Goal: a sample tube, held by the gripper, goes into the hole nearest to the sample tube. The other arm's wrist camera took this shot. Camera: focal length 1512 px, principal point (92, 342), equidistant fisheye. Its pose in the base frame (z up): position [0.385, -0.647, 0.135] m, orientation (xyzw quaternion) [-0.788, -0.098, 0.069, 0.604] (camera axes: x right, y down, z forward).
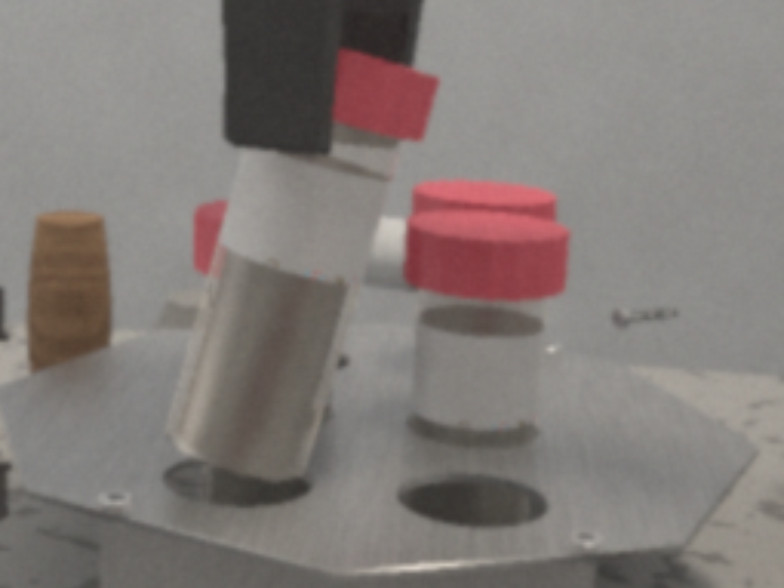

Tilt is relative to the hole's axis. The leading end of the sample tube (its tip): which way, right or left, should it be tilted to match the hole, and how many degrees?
Right, 13.7°

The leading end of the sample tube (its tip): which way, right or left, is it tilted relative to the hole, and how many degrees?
Left, 13.7°

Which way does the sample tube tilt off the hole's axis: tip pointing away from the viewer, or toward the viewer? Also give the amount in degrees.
Toward, 2.5°

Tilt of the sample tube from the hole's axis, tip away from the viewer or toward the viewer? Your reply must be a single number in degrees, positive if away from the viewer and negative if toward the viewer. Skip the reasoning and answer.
-2.5

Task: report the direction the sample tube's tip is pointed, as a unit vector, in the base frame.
[-0.23, -0.07, -0.97]

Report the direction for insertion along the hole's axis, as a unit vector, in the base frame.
[0.00, 0.00, -1.00]

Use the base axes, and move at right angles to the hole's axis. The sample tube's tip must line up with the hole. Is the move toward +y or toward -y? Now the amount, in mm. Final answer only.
-y, 2.2 mm
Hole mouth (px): (237, 479)
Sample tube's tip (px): (233, 454)
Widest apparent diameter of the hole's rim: 151 px
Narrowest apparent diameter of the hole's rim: 52 px
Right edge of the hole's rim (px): (313, 482)
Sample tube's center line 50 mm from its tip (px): (306, 204)
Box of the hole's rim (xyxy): [162, 455, 313, 507]
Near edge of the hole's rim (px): (236, 507)
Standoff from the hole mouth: 4.2 mm
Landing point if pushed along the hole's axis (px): (232, 475)
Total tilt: 13.9°
